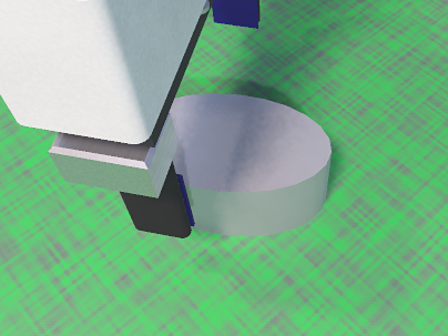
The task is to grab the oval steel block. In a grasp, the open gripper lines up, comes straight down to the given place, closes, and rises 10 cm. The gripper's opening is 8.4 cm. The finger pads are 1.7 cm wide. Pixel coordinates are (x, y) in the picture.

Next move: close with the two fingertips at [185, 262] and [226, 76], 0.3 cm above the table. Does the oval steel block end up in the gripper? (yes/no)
yes
